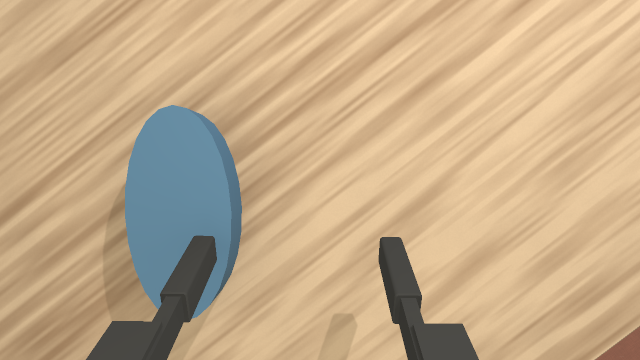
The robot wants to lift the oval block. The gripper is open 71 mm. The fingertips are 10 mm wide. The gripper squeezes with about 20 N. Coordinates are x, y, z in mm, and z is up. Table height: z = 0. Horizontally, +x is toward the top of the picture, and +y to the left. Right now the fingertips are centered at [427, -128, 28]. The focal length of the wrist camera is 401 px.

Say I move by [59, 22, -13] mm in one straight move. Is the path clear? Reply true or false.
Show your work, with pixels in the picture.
Path of the gripper's tip: [297, 249] to [251, 117]
Height above the table: 28 mm to 16 mm
After 13 mm, a finger hits the oval block at [190, 231].
Answer: false

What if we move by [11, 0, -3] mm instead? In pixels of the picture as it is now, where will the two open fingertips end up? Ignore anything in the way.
[217, 222] and [378, 223]
